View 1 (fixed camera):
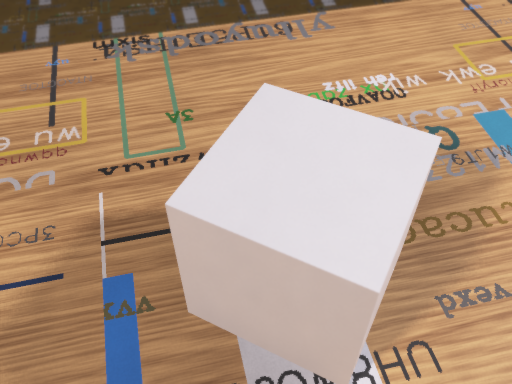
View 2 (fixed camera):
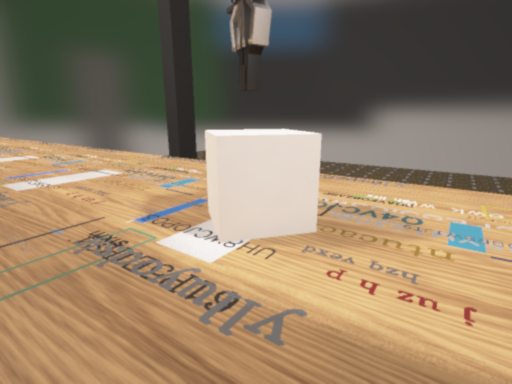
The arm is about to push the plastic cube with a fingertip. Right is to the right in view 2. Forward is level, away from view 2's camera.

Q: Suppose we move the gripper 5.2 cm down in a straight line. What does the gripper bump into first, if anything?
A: Nothing
